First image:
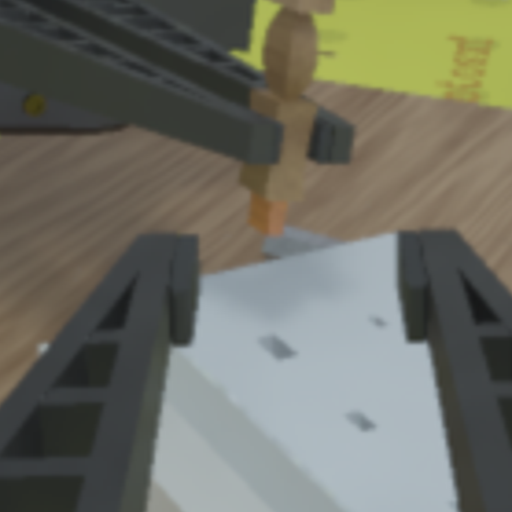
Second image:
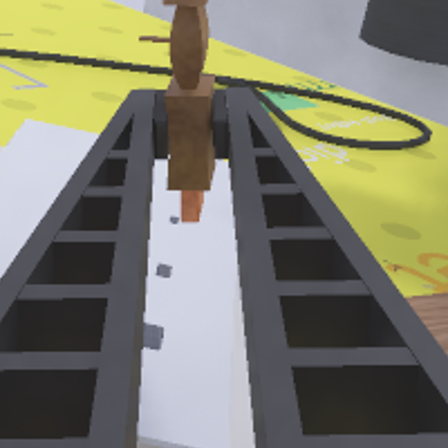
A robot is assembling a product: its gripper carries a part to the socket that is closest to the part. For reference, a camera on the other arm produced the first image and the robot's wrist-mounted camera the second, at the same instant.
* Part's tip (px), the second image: (192, 213)
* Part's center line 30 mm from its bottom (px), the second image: (189, 17)
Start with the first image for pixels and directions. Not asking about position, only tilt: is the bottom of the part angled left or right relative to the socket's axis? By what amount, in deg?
Left, 8°
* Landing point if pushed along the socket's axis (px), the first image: (265, 352)
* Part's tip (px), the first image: (264, 229)
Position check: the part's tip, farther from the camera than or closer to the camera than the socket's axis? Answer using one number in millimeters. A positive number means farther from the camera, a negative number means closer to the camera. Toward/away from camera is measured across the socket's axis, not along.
-1.7
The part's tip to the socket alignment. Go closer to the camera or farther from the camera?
Farther
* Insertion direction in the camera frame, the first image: [0.00, 0.92, 0.39]
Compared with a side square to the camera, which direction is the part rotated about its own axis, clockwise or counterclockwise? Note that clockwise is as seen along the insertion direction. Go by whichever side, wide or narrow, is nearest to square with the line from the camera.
Counterclockwise
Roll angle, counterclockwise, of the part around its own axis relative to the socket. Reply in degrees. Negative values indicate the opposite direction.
-3
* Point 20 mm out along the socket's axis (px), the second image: (176, 214)
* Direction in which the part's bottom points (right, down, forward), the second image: [0.02, 0.95, 0.30]
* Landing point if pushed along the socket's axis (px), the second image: (165, 336)
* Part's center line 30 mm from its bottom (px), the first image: (293, 28)
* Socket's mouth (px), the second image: (150, 336)
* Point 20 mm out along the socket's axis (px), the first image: (275, 227)
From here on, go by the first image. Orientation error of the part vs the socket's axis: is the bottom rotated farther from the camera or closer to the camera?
Closer
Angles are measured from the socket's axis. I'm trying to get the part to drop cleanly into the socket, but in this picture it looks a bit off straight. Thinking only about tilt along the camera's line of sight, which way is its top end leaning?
Away from the camera
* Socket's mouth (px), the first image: (276, 347)
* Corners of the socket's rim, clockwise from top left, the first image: (253, 338), (274, 333), (299, 355), (277, 360)
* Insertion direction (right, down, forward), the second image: [-0.20, 0.95, 0.22]
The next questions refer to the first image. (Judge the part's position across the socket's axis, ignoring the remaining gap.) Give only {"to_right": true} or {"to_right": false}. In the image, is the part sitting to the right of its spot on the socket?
{"to_right": false}
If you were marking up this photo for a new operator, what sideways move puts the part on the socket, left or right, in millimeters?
Right, 1.6 mm
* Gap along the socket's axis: 20.4 mm
